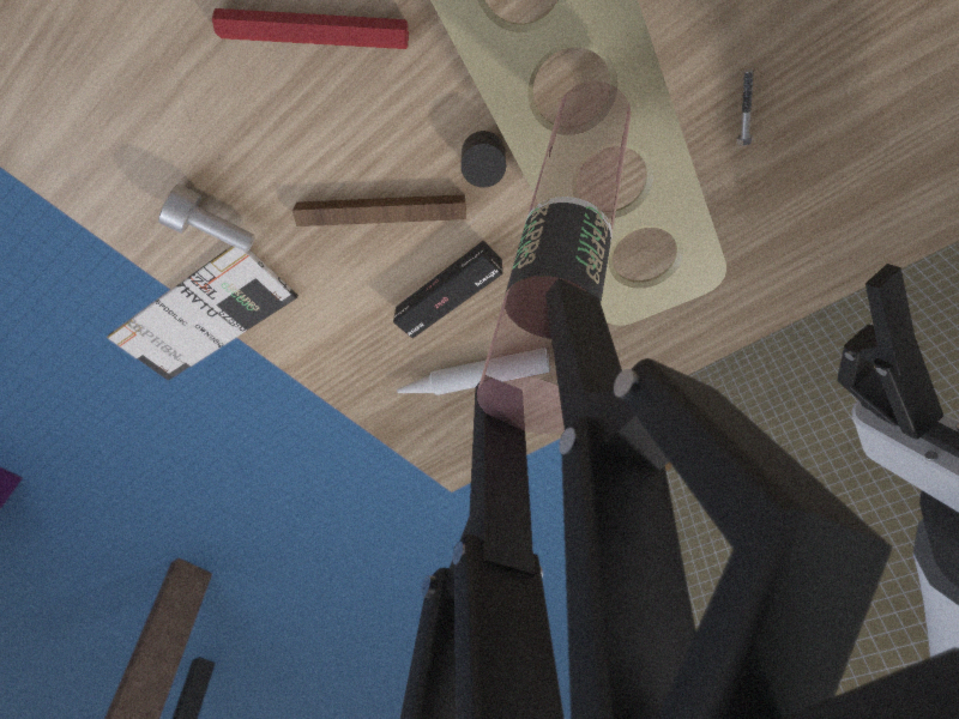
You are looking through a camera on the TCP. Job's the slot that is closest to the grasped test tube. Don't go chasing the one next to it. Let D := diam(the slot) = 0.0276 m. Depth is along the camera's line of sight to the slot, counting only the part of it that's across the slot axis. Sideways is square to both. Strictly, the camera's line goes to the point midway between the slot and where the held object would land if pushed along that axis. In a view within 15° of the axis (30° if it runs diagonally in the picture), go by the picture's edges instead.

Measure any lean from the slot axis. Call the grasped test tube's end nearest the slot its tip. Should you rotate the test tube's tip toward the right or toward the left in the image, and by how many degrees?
Toward the left, 18°
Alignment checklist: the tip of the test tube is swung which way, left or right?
right
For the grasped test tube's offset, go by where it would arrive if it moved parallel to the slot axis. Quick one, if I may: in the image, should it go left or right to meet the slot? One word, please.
left
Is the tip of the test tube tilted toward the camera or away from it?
toward
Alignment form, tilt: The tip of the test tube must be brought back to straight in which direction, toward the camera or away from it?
The tip must be brought back 6° away from the camera.
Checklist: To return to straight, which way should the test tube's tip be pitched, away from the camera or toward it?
The tip should be pitched 6° away from the camera.
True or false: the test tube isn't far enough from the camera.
False
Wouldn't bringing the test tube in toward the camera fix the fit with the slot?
Yes
